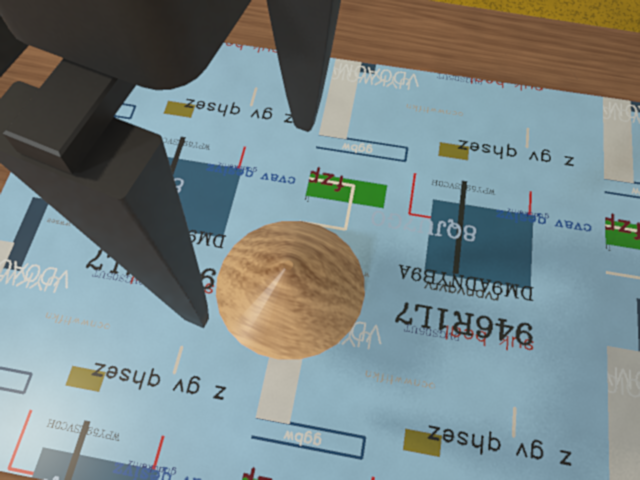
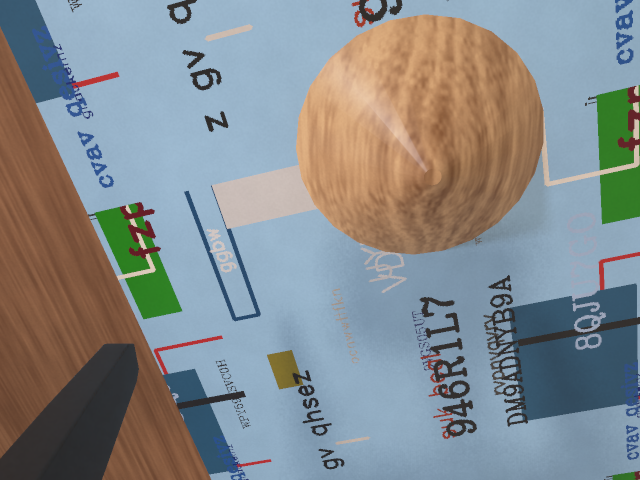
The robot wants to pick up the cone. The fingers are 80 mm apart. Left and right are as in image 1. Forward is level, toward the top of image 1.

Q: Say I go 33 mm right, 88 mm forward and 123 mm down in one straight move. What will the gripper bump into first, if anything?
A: The cone
